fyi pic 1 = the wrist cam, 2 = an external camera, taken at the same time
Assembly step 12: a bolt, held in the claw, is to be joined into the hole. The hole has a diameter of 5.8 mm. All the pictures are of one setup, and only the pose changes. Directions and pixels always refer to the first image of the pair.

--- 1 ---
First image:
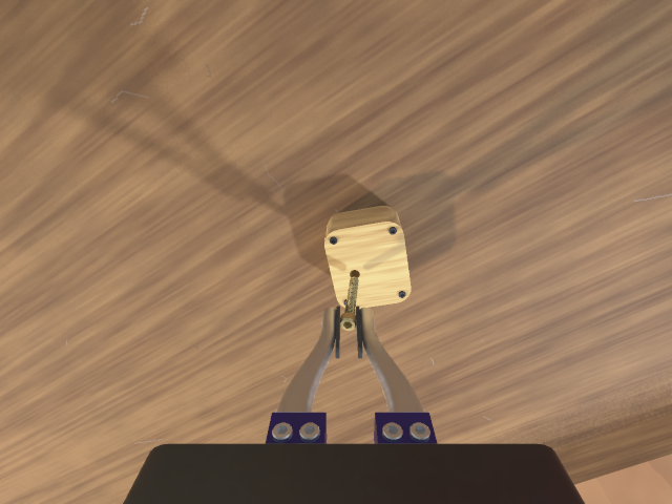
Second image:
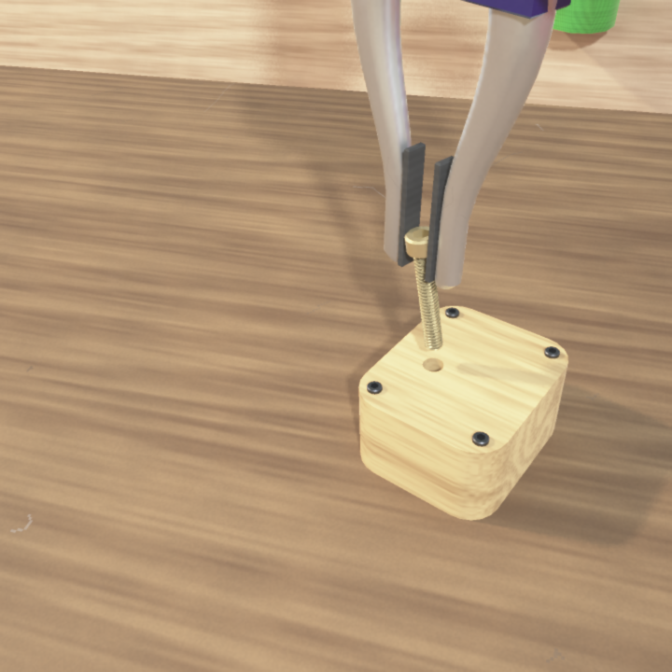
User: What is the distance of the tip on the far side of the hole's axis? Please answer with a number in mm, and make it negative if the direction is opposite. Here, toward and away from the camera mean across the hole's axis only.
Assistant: -0.1
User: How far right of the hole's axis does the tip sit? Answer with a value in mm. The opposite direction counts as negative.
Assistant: -0.2
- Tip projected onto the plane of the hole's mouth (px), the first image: (354, 274)

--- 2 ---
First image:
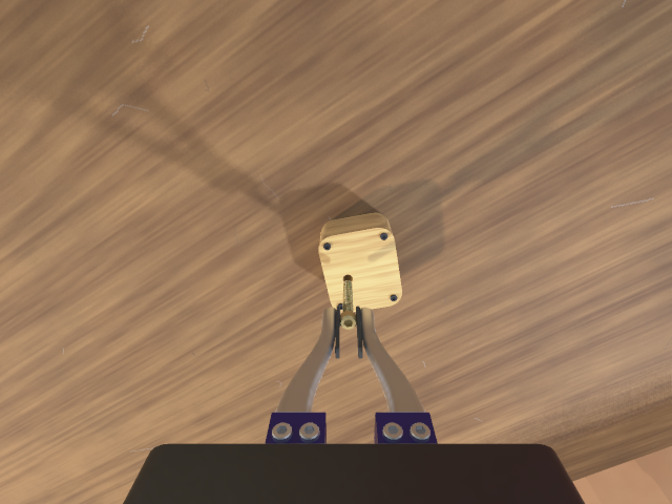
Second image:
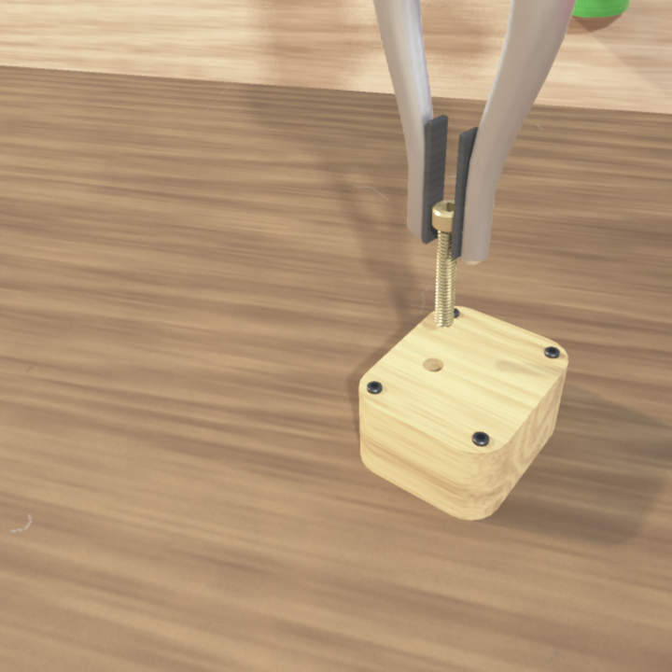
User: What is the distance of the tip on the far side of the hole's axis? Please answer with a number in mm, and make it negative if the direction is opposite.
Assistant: -3.7
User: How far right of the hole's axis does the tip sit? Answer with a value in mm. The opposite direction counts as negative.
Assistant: -0.2
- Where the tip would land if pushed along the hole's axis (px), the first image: (347, 273)

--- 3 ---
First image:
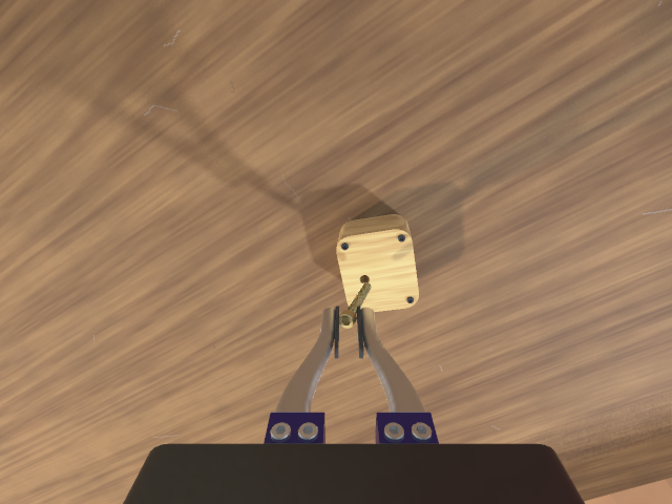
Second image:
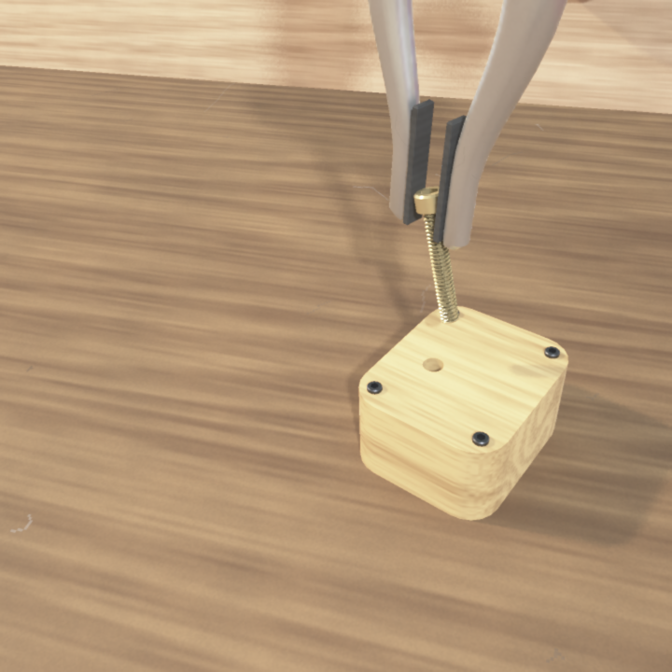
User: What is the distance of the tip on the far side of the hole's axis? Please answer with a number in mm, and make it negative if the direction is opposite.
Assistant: -3.8
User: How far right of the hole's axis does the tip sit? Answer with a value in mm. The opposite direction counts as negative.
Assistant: 1.5
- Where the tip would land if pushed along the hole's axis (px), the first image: (367, 273)

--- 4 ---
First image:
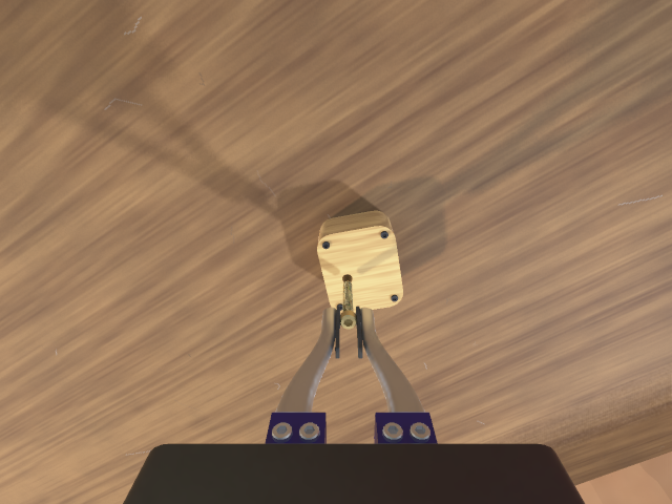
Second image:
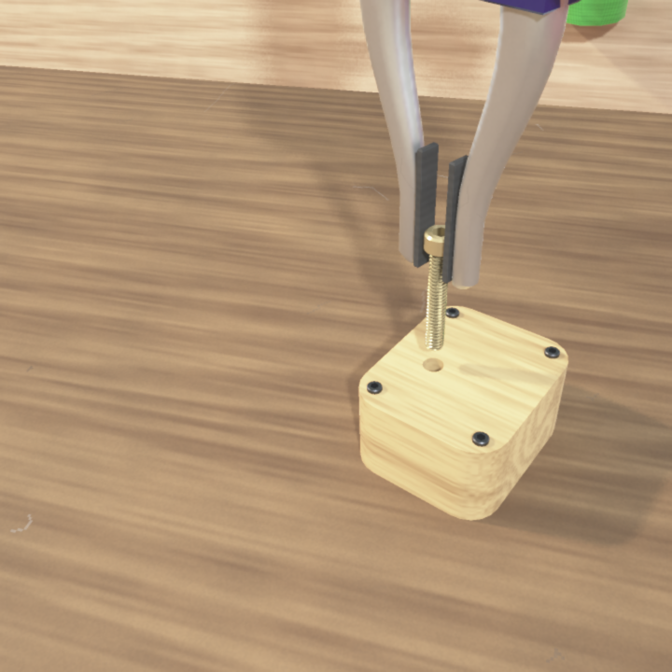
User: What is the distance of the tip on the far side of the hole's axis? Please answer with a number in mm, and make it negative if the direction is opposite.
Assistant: 0.0
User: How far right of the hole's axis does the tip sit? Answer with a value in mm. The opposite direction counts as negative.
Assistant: 0.0
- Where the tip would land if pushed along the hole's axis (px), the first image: (347, 278)
